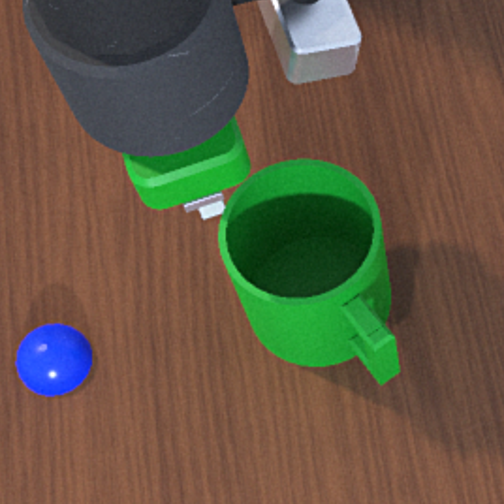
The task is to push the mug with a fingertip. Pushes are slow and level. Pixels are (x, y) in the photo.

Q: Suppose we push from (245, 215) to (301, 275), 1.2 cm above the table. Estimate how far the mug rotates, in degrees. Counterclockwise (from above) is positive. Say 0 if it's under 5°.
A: 0
